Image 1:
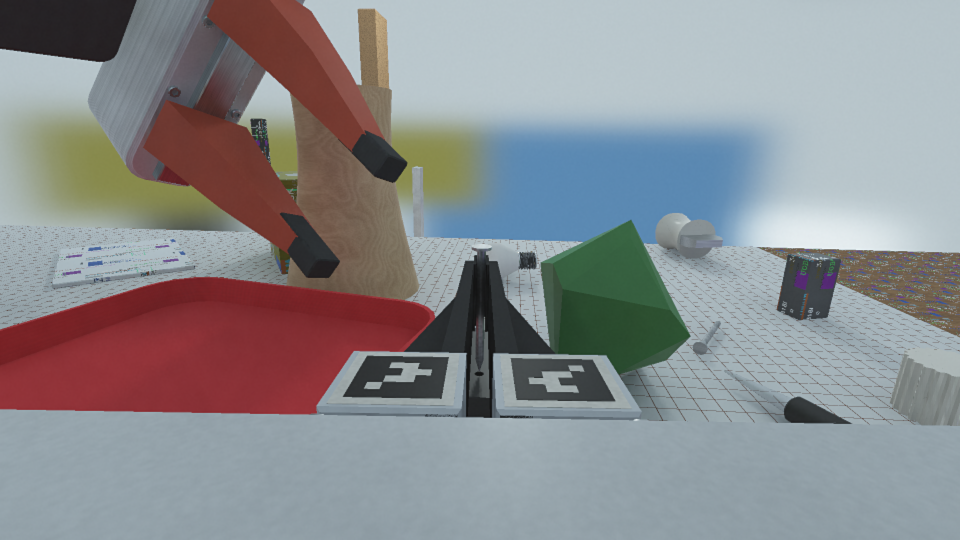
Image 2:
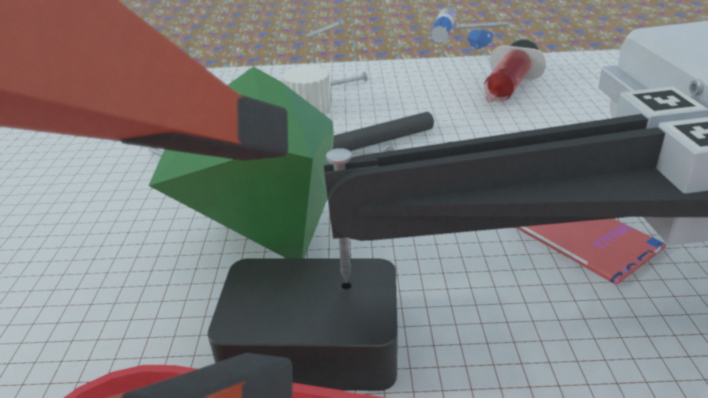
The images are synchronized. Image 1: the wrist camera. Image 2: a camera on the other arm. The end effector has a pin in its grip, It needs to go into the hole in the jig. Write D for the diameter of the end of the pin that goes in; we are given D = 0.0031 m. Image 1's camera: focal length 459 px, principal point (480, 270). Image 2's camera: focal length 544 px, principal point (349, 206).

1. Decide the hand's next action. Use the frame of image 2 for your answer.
It's lined up and straight, so slide it straight in.
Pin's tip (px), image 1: (479, 370)
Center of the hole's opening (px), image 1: (479, 373)
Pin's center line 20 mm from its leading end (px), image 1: (480, 319)
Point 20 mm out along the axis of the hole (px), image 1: (480, 322)
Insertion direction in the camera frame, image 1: [-0.01, 0.96, 0.28]
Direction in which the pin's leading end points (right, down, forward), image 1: [-0.02, 0.96, 0.28]
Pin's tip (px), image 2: (346, 282)
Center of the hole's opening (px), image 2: (346, 285)
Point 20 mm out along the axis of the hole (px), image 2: (343, 236)
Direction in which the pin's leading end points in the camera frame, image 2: [0.04, 0.82, 0.56]
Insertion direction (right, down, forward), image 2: [0.04, 0.82, 0.57]
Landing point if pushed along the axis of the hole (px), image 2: (346, 285)
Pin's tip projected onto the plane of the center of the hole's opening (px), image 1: (479, 373)
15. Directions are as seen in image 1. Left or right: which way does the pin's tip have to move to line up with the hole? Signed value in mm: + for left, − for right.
0.0
